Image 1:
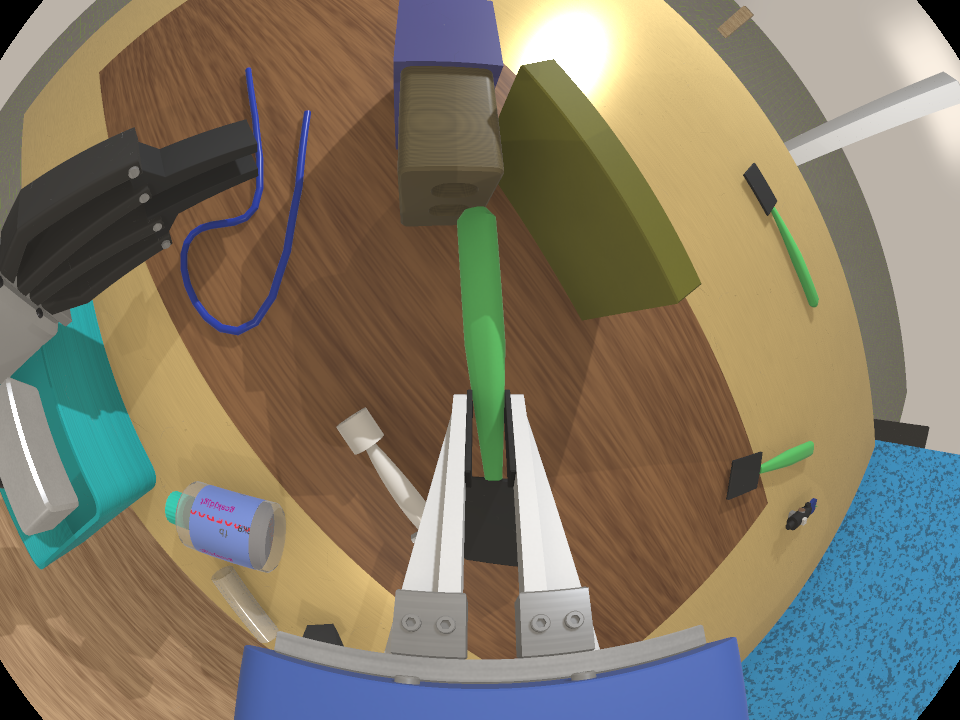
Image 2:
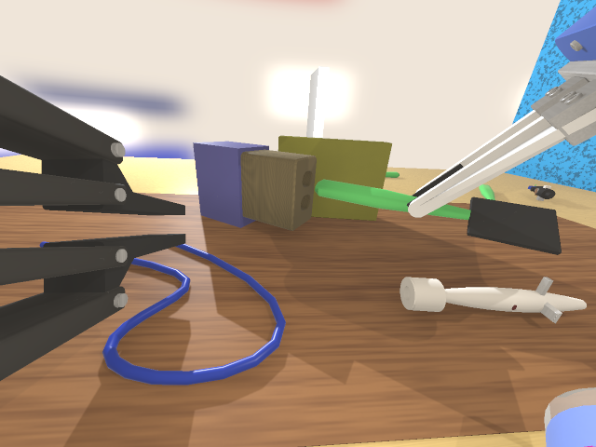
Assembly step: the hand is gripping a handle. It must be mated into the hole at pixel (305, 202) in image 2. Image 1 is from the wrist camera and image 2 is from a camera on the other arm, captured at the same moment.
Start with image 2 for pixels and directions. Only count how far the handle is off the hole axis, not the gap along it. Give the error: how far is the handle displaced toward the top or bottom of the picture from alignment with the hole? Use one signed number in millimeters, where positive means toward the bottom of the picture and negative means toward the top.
-14 mm

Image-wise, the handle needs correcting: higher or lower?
Lower

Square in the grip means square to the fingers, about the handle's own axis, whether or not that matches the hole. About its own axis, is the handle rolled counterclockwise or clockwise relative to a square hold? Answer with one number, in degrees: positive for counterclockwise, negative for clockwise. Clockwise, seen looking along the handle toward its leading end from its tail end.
21

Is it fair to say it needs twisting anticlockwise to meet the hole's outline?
No

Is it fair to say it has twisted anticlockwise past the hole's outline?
Yes

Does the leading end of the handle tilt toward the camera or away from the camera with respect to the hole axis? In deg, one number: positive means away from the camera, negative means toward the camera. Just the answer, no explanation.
0

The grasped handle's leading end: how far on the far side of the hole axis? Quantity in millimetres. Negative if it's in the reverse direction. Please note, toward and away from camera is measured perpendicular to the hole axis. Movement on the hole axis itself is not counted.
5
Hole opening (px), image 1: (449, 210)
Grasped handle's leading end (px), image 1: (475, 210)
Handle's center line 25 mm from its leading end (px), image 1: (480, 273)
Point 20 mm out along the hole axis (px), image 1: (451, 256)
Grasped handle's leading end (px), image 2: (317, 186)
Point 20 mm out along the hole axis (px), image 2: (329, 207)
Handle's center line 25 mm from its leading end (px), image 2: (347, 192)
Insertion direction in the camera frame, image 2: [-0.87, -0.24, 0.43]
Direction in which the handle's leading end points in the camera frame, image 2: [-0.87, -0.24, 0.43]
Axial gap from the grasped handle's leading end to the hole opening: 5 mm
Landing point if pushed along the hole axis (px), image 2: (311, 185)
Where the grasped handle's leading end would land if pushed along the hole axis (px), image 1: (474, 198)
